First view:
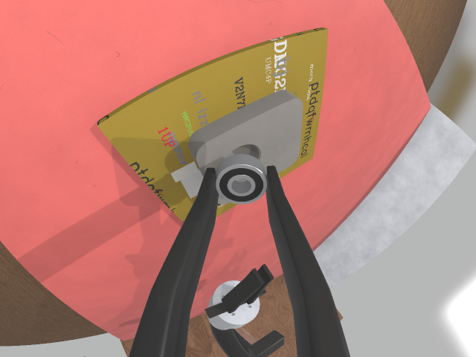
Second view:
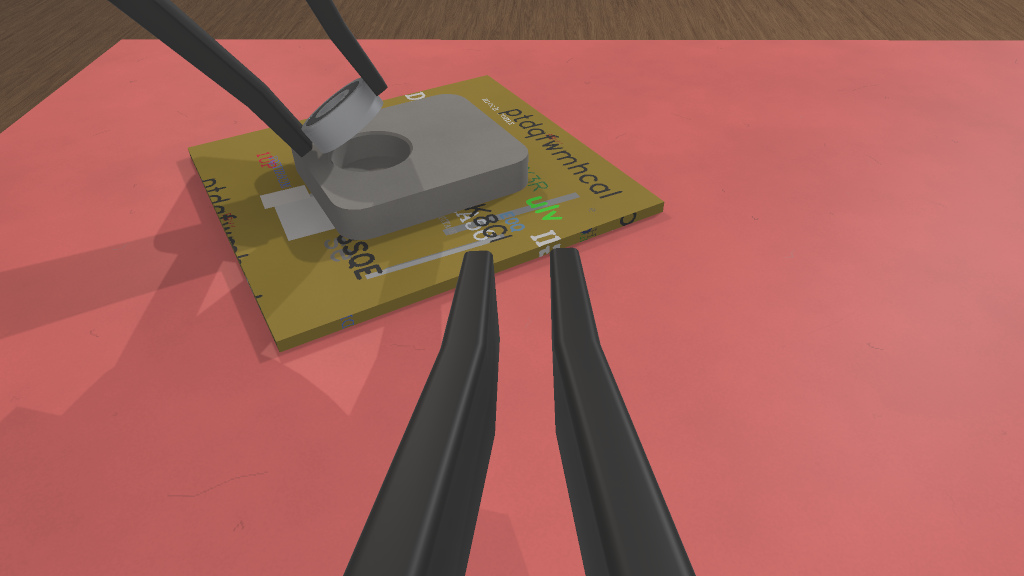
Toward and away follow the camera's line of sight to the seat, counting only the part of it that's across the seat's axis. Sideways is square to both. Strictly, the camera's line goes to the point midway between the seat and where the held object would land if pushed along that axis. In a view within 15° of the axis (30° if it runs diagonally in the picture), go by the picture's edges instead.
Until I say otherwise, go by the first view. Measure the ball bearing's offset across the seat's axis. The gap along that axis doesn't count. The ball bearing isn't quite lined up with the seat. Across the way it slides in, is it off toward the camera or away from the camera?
toward
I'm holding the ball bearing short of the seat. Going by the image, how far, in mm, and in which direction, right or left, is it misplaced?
4 mm, left
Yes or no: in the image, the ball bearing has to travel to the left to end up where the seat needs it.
No
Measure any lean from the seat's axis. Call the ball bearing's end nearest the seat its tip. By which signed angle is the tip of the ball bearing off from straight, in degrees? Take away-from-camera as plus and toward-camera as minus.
+27°
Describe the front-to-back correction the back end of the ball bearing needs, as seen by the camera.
Leaning away from the camera
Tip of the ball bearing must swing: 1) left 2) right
1
